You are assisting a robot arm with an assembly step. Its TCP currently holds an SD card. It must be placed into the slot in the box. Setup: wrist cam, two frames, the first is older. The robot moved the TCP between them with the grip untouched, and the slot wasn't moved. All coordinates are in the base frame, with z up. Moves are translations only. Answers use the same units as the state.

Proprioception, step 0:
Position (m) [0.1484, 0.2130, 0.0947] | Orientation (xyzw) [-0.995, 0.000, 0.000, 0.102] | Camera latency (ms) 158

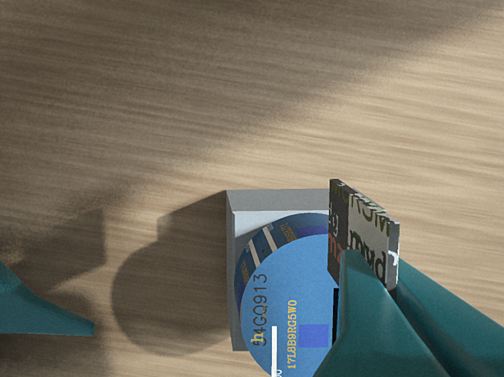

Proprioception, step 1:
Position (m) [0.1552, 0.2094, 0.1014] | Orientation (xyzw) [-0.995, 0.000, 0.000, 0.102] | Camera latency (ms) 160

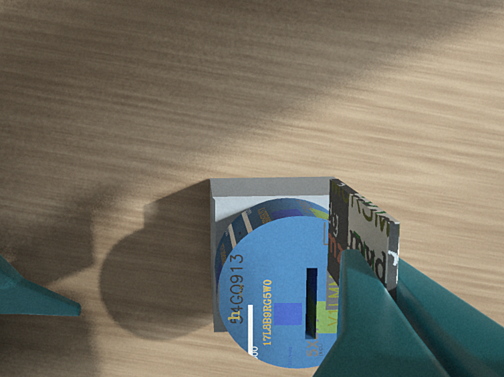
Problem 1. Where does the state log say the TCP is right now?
[0.1552, 0.2094, 0.1014]
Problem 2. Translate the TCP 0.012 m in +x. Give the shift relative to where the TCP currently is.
[0.0120, 0.0000, 0.0000]
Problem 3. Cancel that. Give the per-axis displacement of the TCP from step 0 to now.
[0.0068, -0.0036, 0.0067]
